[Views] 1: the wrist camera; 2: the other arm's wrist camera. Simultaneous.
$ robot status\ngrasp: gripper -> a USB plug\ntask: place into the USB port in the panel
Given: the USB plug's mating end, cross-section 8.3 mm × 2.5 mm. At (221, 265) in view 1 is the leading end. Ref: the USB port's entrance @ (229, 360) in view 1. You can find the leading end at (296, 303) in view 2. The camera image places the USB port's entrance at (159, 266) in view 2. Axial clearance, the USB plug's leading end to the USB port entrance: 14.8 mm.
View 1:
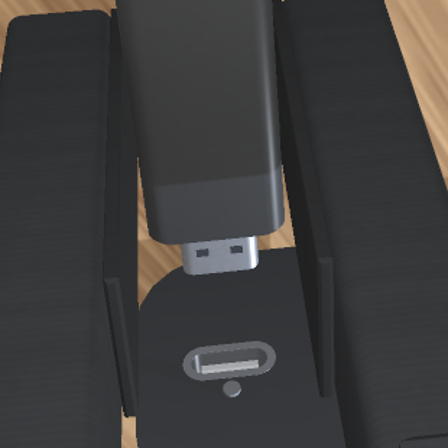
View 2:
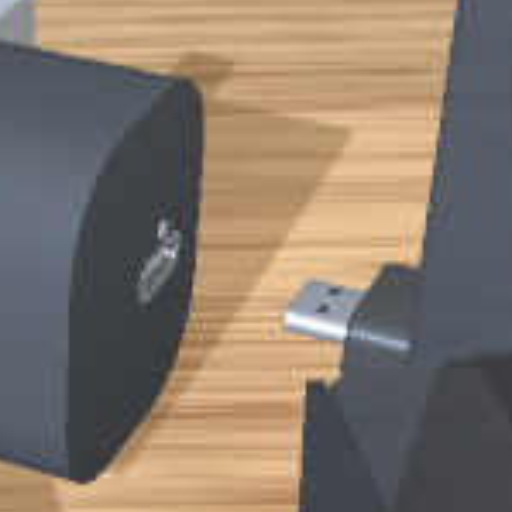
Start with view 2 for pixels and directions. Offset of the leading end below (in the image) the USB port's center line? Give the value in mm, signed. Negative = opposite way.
0.3
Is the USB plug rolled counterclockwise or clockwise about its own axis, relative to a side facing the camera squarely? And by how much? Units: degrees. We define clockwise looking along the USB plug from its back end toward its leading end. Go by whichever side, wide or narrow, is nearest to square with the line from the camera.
32.7° counterclockwise
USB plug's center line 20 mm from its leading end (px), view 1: (206, 120)
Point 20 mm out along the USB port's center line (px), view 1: (216, 232)
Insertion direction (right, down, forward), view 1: [0.06, 0.84, 0.54]
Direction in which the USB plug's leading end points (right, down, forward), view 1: [0.06, 0.84, 0.54]
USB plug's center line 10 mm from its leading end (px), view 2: (392, 327)
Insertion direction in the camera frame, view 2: [-0.89, -0.27, 0.36]
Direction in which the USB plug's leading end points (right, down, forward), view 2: [-0.89, -0.27, 0.36]
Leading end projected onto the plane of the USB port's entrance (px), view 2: (159, 269)
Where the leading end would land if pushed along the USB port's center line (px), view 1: (230, 358)
